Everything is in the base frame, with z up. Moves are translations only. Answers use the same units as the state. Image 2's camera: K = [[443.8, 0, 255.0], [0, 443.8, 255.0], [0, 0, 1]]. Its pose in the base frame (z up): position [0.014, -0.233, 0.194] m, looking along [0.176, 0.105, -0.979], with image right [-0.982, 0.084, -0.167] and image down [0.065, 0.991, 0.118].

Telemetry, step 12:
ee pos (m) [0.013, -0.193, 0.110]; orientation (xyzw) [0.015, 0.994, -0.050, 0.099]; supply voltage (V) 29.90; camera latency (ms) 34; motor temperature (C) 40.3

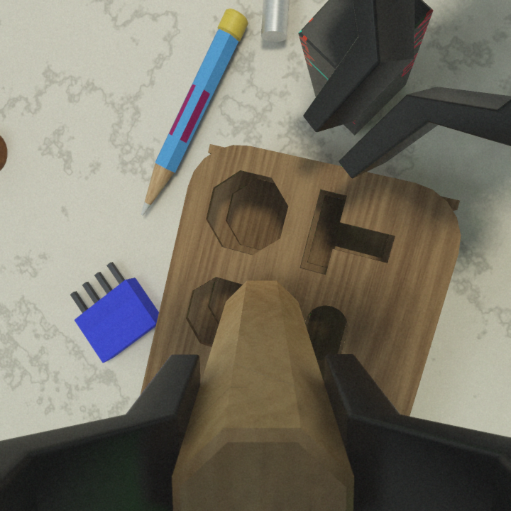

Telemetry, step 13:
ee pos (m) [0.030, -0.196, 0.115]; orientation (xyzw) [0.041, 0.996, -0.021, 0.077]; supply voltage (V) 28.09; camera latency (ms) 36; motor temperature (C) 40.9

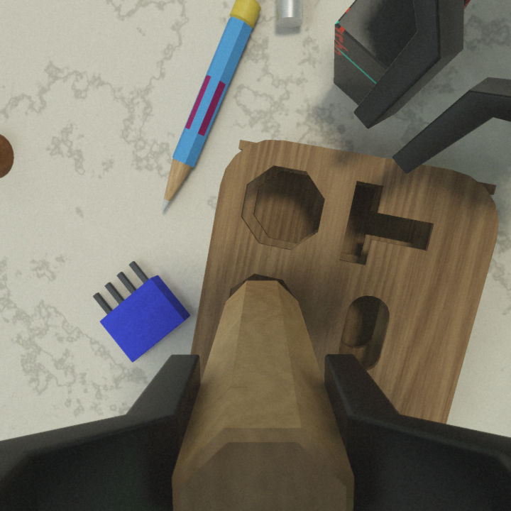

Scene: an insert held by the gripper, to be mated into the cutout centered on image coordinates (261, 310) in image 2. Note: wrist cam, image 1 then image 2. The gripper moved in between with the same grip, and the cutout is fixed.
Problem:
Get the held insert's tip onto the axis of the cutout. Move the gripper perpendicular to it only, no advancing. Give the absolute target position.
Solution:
[0.031, -0.196, 0.115]
